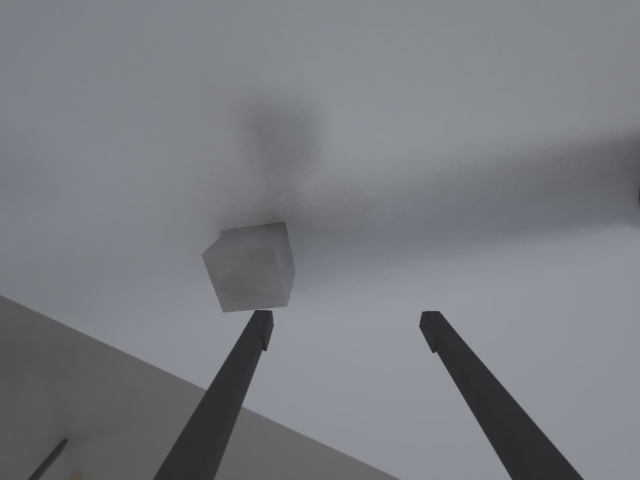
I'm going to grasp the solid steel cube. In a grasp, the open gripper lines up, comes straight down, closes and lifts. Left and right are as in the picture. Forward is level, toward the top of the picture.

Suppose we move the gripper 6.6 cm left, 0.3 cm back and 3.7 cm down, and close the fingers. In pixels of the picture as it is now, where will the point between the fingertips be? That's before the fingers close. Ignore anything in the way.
(241, 279)

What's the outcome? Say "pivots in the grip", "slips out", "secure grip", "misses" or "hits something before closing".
misses

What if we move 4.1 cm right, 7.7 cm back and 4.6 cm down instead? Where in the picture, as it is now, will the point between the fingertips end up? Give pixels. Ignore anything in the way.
(387, 353)

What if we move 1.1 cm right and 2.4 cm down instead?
(361, 290)
